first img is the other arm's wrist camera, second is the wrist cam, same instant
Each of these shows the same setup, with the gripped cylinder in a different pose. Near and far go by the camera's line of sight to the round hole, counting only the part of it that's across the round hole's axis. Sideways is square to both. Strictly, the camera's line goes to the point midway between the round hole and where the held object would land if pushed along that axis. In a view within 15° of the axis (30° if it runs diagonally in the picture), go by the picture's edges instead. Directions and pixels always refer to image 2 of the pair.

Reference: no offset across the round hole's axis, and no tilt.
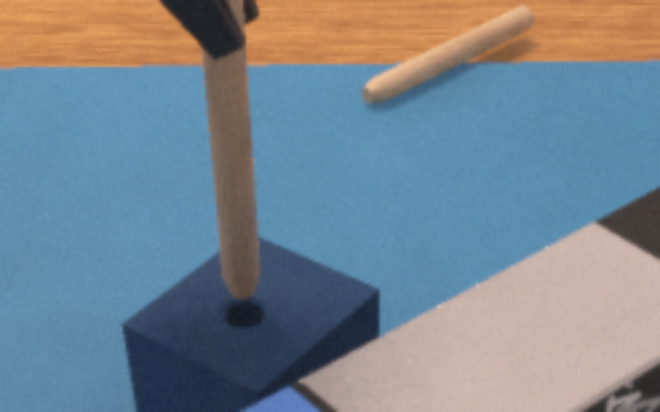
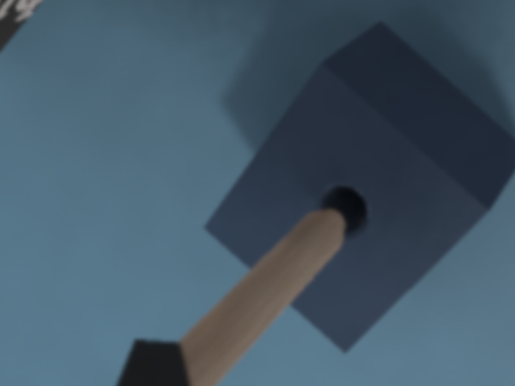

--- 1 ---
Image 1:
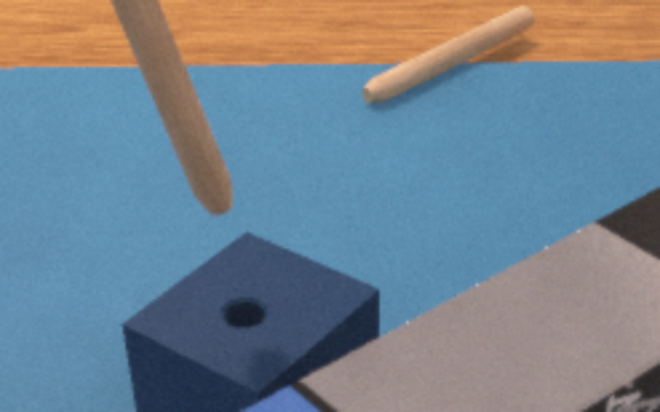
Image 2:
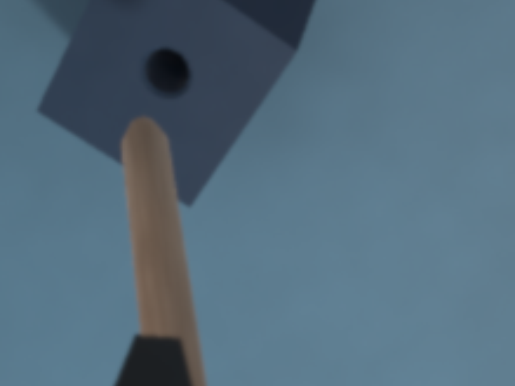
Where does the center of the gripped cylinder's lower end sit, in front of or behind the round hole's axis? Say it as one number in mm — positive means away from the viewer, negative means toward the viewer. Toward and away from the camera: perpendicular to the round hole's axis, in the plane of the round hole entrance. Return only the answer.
-2.4
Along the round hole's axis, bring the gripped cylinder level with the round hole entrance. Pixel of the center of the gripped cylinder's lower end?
x=179, y=66

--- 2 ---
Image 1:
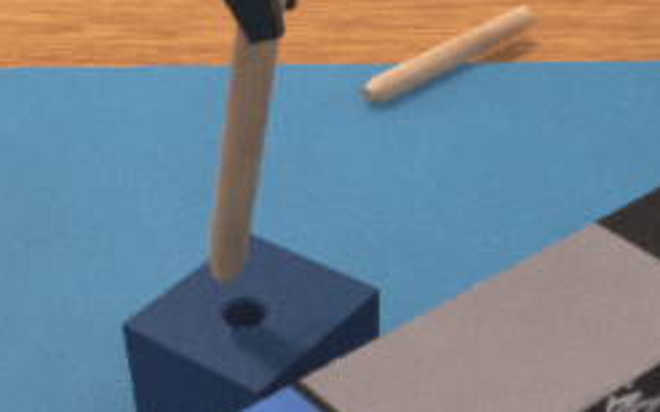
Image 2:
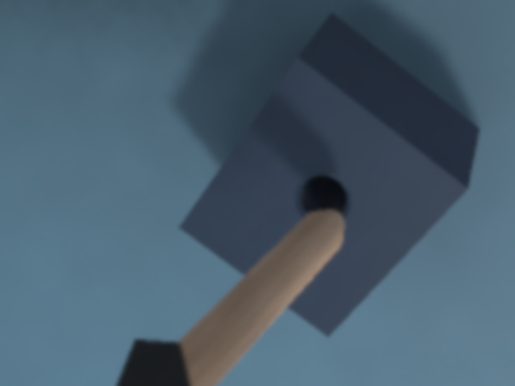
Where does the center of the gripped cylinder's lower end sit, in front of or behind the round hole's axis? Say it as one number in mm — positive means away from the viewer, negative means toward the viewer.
-1.5
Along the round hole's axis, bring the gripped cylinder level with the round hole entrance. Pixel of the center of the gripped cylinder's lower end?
x=341, y=199
